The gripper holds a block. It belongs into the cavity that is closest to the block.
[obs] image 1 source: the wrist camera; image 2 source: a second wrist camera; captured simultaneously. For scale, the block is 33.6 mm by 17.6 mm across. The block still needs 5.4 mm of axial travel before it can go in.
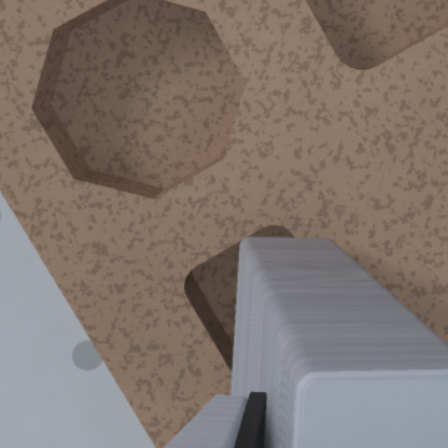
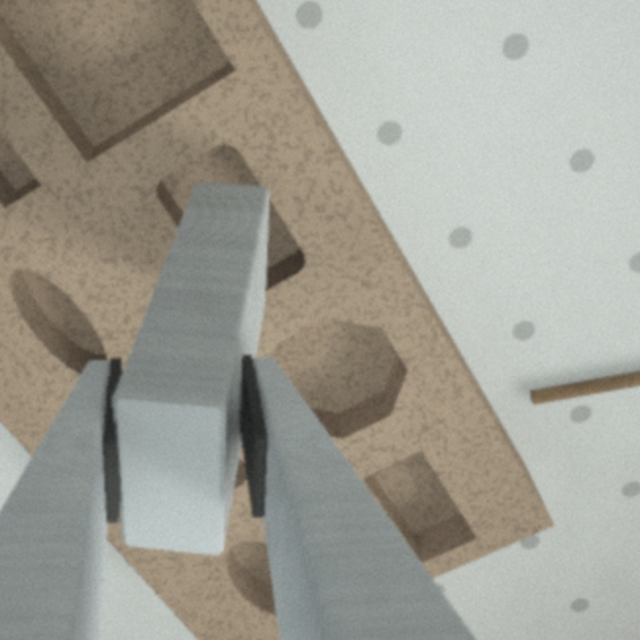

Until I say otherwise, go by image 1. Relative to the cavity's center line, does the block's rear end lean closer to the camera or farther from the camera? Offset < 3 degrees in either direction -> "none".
Closer

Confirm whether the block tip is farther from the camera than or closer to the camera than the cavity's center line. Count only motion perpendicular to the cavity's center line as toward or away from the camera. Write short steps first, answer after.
Image 1: leading end at (283, 329), cavity at (280, 334)
Image 2: leading end at (230, 246), cavity at (232, 226)
Let g be the gap along the axis, d the offset away from image 1's camera, and s the offset to the right in image 1
s ≈ 0.4 mm
In image 1 it looks -1.0 mm out along the axis: 0.33 g + 0.95 d = -1.0
In image 2 it looks 4.7 mm out along the axis: 0.39 g - 0.92 d = 4.7
Solving: g = 5.3 mm, d = -2.9 mm
So: Closer

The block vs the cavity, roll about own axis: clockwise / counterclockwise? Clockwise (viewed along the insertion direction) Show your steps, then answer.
Across its leading end, its midline runs from (238, 329) to (326, 329)
Matched to the cavity, that would run from (244, 354) to (320, 304)
So it's rolled about 33° clockwise
So: Clockwise

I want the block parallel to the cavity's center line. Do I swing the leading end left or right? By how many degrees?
Right, 7 degrees
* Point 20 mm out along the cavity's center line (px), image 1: (278, 376)
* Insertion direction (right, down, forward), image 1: [-0.10, -0.03, 0.99]
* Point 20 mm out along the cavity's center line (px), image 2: (232, 262)
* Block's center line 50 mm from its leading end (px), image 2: (198, 370)
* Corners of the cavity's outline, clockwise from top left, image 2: (149, 186), (230, 137), (312, 265), (234, 308)
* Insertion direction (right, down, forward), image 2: [-0.01, -0.46, 0.89]
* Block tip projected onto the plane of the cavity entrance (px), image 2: (230, 237)
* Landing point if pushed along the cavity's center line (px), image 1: (283, 319)

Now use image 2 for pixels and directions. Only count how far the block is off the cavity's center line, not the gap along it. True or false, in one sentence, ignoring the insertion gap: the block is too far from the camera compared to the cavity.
True, it is too far from the camera.

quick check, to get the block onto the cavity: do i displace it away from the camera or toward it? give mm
toward the camera, 2.9 mm
